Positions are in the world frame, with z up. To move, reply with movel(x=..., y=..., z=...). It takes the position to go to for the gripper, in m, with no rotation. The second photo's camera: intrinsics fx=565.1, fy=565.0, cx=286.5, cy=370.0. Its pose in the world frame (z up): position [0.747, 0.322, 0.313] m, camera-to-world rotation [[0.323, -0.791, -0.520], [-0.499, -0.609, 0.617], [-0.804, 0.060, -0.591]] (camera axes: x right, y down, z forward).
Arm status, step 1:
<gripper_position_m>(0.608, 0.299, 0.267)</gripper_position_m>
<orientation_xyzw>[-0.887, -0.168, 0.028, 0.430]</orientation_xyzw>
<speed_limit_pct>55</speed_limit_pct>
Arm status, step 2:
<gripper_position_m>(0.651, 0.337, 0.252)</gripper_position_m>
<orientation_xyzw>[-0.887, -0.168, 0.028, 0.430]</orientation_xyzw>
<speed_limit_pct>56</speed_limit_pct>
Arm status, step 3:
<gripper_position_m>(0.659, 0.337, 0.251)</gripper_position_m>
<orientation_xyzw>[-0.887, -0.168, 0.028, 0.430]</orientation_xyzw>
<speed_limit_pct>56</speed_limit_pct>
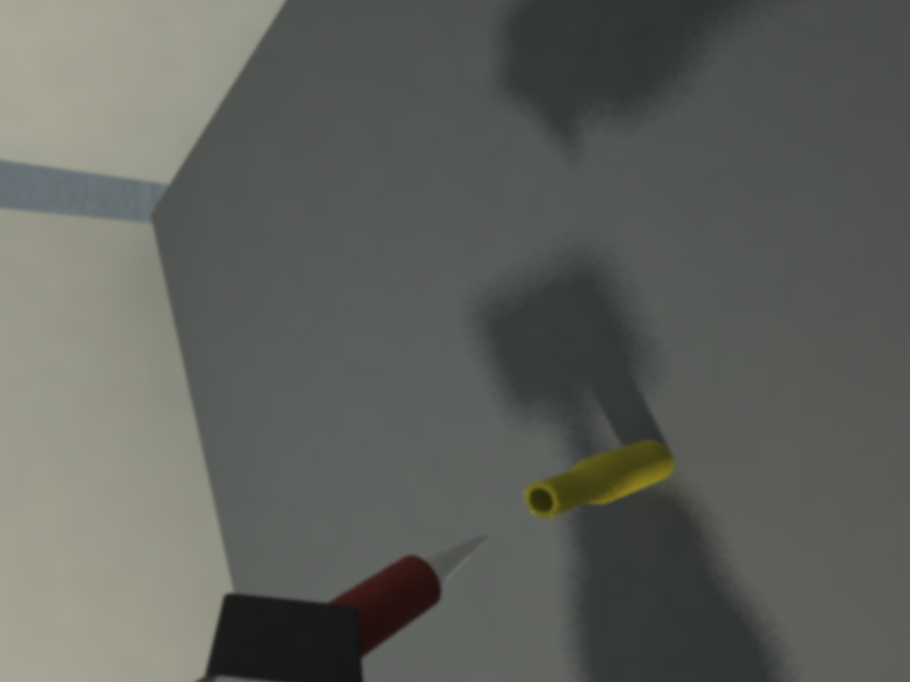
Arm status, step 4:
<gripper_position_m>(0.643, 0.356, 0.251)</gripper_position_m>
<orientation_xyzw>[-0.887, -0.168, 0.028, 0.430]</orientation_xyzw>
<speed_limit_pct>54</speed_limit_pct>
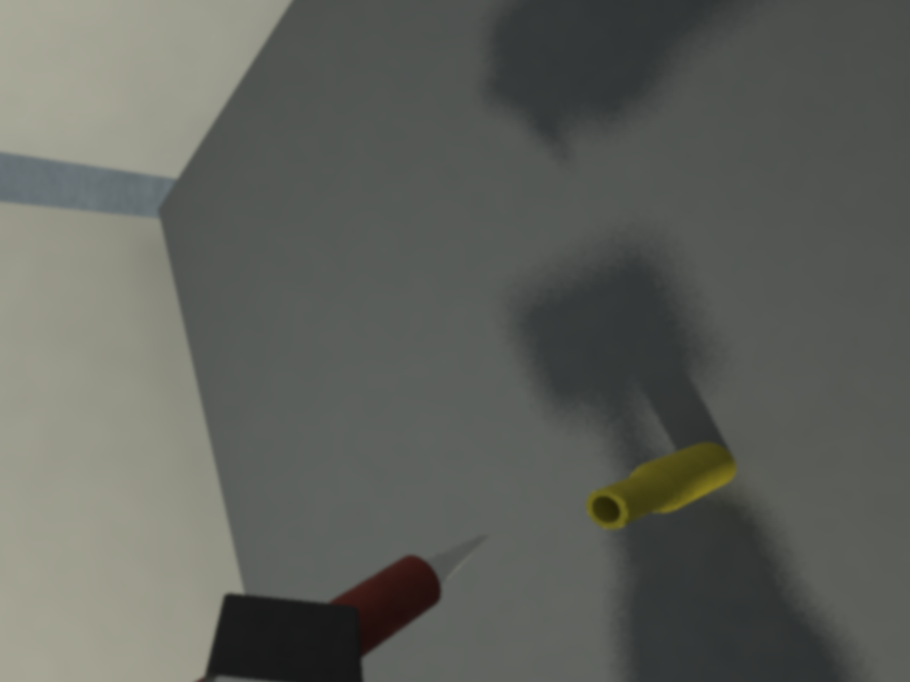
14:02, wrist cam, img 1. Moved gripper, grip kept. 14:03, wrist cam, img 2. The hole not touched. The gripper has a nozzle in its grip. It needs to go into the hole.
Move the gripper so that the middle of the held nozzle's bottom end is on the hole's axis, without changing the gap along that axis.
movel(x=0.634, y=0.353, z=0.251)

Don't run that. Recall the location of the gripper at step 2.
(0.651, 0.337, 0.252)

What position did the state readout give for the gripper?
(0.643, 0.356, 0.251)
